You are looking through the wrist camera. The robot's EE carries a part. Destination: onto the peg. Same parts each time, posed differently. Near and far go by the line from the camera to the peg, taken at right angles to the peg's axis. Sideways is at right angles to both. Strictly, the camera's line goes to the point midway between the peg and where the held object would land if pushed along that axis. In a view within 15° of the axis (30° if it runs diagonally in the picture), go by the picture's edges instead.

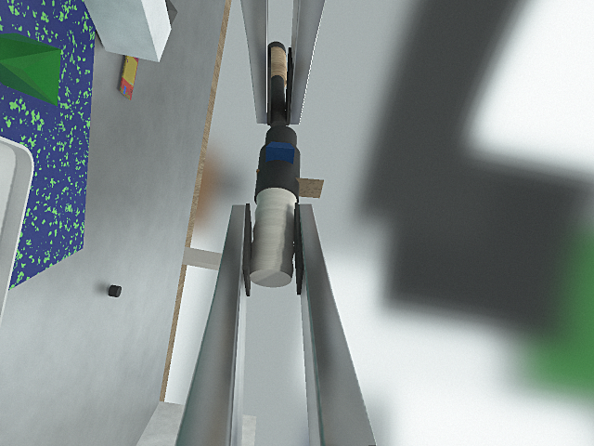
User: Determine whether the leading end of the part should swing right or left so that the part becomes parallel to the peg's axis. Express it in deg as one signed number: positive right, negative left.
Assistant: -4.8

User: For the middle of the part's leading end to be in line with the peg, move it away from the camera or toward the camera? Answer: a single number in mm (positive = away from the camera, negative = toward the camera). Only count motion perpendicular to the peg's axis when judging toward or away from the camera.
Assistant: 1

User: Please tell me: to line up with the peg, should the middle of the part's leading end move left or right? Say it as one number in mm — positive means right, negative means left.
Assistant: -1

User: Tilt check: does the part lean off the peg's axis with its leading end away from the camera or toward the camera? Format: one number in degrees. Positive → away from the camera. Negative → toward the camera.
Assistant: -5.1
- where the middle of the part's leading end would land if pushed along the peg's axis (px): (281, 125)

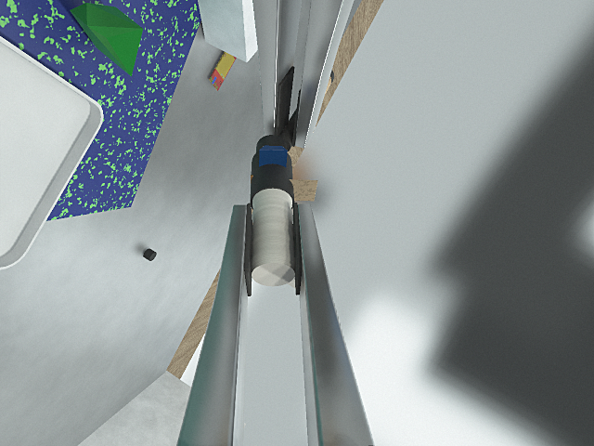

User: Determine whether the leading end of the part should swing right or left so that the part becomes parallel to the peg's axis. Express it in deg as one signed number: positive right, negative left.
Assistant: 19.8

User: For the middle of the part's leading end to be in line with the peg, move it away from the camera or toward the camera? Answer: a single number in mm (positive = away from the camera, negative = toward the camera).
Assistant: -2

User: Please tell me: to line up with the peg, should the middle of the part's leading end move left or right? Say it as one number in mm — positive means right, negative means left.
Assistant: 4
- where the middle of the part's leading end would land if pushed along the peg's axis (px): (273, 143)

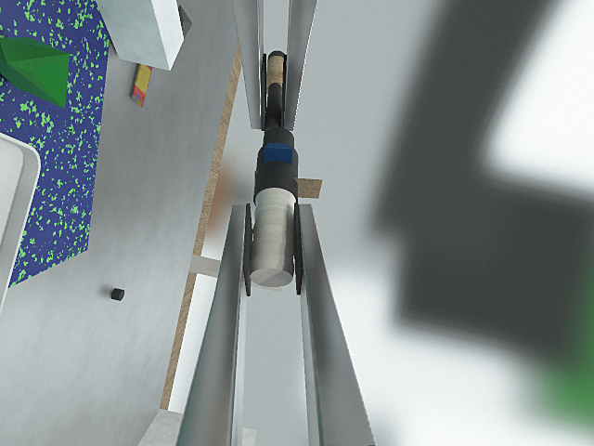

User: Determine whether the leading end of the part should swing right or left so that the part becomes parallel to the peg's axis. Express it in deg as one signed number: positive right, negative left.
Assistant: -0.1

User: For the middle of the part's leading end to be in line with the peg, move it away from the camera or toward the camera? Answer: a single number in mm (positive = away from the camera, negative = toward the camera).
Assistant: 1

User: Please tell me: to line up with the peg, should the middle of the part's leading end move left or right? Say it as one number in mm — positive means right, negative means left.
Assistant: -3

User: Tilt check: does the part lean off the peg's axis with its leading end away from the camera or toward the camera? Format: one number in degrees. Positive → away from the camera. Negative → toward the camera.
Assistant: -5.4
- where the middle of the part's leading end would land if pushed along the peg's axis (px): (279, 131)

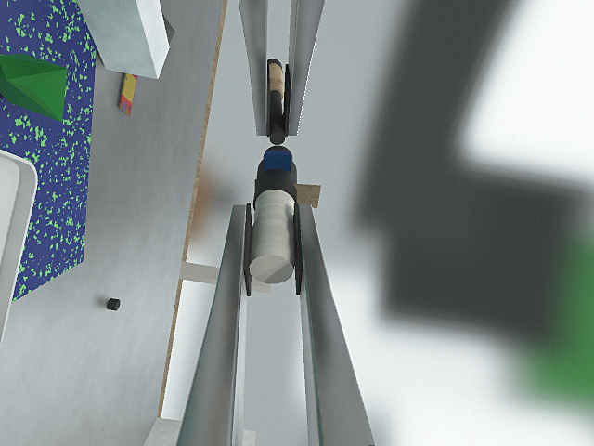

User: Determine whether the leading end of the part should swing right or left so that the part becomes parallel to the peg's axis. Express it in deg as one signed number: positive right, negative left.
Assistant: -3.8

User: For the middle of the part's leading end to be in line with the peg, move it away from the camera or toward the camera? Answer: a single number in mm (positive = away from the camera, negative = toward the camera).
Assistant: -2

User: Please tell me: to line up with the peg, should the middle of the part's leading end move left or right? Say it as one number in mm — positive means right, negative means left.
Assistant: 0

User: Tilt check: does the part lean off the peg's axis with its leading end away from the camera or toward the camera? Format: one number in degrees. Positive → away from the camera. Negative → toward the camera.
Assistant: 7.9
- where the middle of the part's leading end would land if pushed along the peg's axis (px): (277, 142)
